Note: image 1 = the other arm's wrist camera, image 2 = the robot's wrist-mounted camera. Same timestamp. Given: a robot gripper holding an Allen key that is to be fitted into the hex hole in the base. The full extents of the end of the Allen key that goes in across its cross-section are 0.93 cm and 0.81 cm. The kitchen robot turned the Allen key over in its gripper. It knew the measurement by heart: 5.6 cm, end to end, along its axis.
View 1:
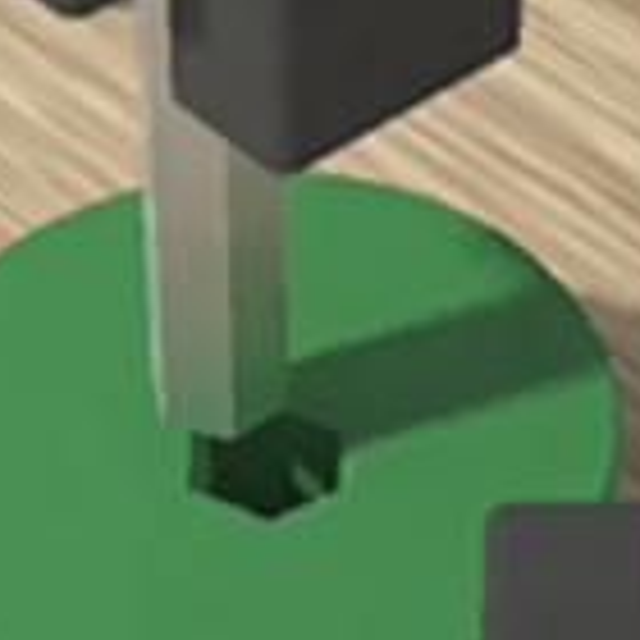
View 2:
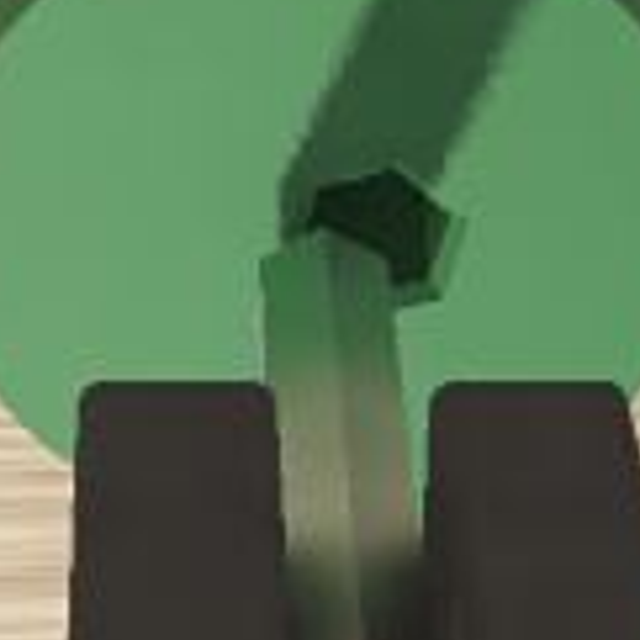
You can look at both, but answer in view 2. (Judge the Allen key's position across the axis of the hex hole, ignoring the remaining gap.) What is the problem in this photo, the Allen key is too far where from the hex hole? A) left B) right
A
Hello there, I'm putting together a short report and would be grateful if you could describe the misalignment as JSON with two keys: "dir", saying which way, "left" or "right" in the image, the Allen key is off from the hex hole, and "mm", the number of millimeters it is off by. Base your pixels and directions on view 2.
{"dir": "left", "mm": 4}
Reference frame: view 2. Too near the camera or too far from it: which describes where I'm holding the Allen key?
Too far from it.
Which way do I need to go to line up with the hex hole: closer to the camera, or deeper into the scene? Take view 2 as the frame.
Closer to the camera.
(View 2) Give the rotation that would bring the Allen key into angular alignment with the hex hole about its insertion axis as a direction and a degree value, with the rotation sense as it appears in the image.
clockwise 13 deg
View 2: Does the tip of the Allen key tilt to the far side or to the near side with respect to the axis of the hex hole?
far side
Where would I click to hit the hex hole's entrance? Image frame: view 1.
(272, 452)
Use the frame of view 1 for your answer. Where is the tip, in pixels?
(220, 396)
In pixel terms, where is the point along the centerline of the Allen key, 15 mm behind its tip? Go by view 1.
(215, 222)
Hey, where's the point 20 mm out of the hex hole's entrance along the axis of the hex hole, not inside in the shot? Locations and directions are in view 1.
(249, 231)
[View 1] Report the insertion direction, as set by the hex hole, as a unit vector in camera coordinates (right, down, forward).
[0.01, 0.70, 0.72]
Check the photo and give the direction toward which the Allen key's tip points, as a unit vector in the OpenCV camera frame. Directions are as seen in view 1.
[-0.04, 0.73, 0.68]
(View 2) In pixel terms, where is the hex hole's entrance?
(375, 242)
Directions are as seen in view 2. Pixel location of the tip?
(321, 287)
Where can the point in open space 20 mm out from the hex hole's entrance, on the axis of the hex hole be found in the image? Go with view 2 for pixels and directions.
(391, 427)
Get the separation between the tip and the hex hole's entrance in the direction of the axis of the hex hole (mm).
4
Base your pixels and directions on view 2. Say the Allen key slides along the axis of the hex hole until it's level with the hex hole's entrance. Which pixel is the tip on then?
(319, 257)
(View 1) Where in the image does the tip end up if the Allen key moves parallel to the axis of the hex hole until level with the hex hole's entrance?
(224, 433)
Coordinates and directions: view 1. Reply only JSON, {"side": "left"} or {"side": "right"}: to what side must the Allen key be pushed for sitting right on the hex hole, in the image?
{"side": "right"}
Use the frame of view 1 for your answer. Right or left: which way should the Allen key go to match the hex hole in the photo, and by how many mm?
Right, 3 mm
